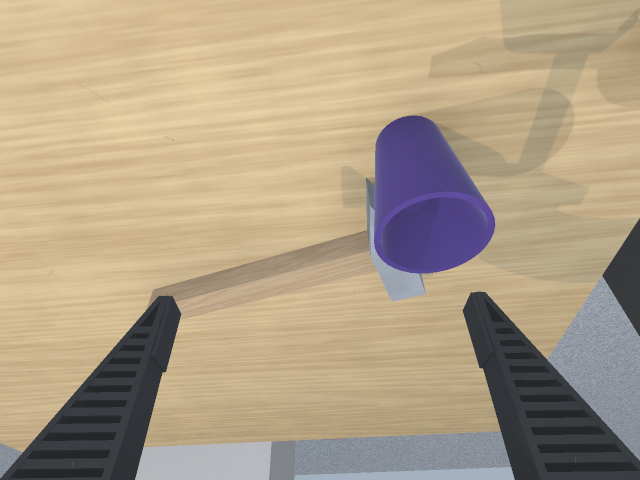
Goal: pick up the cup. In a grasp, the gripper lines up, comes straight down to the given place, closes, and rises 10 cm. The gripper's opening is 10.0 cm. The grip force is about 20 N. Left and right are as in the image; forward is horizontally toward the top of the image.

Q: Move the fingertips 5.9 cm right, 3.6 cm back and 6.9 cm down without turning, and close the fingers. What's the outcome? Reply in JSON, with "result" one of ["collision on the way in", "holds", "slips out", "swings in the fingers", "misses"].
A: {"result": "holds"}

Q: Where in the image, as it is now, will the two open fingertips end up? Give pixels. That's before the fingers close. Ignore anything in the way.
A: [336, 232] and [525, 230]

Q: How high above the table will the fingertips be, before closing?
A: 8.0 cm
